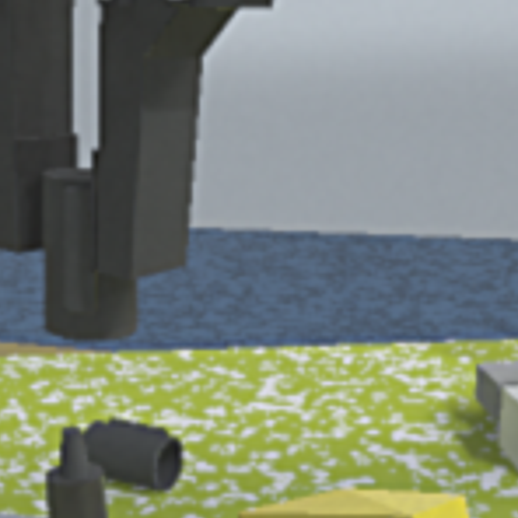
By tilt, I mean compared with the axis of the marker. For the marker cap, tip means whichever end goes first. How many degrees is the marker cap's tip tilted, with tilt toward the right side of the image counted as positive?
-4°

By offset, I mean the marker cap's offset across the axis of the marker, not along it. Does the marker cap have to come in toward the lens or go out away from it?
out

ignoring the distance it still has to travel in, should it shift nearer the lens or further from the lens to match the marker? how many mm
further from the lens, 4.9 mm

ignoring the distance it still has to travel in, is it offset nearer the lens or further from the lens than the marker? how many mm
nearer the lens, 4.9 mm

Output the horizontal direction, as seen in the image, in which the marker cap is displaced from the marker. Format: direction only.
right
